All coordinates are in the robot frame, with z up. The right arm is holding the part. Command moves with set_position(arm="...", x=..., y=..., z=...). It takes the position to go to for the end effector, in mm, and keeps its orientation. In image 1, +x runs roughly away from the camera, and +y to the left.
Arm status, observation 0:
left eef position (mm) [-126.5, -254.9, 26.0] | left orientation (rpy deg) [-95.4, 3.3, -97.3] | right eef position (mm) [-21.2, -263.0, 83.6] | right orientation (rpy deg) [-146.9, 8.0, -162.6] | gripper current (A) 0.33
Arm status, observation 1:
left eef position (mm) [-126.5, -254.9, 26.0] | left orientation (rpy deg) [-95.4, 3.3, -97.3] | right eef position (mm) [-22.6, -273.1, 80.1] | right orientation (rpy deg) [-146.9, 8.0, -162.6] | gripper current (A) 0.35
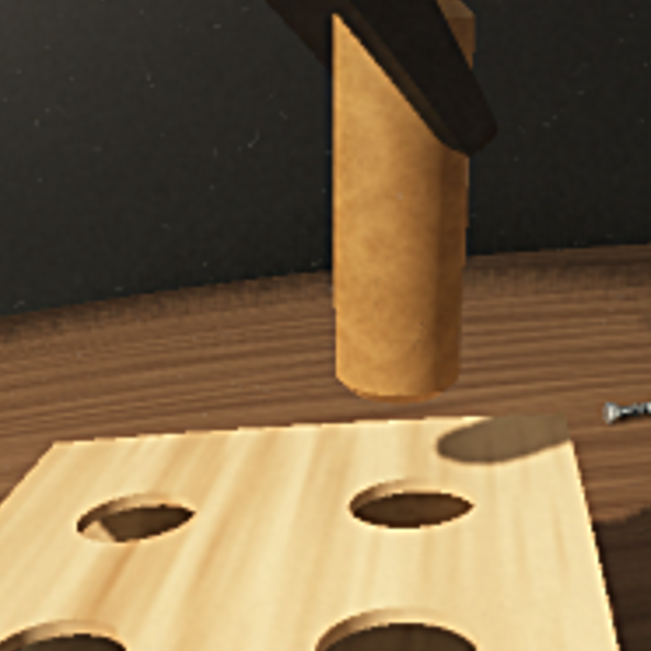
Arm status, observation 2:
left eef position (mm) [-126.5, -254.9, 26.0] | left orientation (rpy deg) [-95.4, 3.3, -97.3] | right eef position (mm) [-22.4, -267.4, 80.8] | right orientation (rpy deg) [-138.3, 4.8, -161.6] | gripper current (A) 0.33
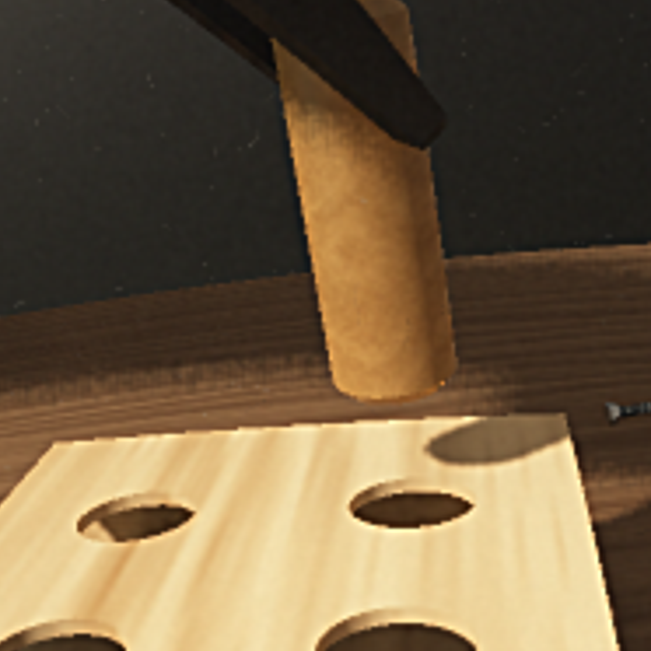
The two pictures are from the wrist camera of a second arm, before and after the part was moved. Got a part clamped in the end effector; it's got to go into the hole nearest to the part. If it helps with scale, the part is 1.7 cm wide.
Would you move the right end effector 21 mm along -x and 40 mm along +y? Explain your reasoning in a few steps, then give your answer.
Now at [-22.4, -267.4, 80.8]
Move by [-21.0, 40.0, 0.0]
x: -22.4 - 21.0 = -43.4
y: -267.4 + 40.0 = -227.4
z: 80.8 + 0.0 = 80.8
Answer: set_position(arm="right", x=-43.4, y=-227.4, z=80.8)
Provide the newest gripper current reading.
0.33 A
